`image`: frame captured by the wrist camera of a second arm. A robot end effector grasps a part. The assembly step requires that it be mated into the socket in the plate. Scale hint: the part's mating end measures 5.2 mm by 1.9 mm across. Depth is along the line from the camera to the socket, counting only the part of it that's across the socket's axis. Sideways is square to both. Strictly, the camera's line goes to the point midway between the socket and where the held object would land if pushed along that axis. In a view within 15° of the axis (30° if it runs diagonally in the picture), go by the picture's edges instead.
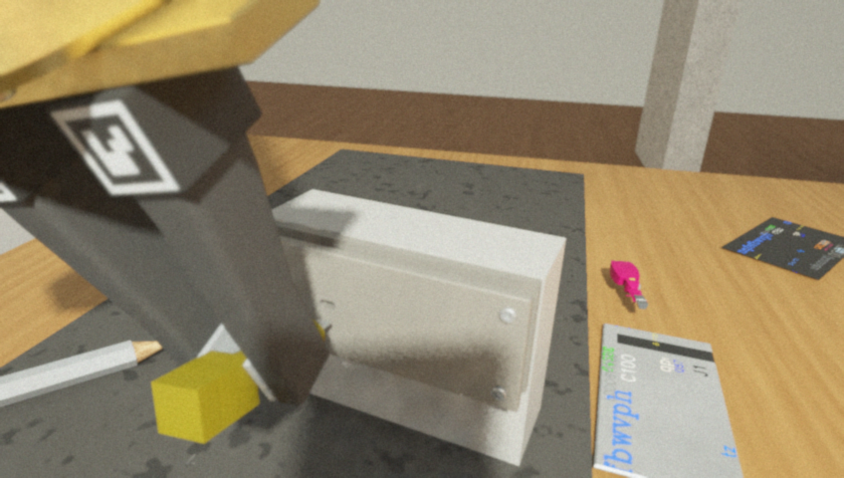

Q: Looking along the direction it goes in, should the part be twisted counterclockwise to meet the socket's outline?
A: No.
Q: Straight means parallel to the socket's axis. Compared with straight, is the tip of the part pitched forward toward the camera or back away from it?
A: The tip is pitched back away from the camera.
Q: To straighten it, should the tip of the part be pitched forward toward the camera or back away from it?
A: The tip should be pitched forward toward the camera.
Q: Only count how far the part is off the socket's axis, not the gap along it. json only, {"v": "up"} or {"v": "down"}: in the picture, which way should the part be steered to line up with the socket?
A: {"v": "up"}
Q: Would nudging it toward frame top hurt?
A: No
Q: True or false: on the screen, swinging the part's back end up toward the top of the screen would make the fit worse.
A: True
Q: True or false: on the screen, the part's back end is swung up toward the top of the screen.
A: True
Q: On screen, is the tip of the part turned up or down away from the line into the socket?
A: down
